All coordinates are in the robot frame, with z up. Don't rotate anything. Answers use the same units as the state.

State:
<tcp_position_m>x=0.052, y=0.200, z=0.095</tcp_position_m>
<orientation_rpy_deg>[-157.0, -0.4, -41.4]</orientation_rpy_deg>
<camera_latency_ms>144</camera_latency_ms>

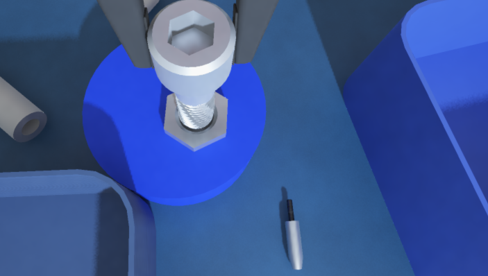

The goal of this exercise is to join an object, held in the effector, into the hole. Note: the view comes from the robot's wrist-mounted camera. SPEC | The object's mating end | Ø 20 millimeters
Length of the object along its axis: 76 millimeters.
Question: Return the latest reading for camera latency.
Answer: 144 ms
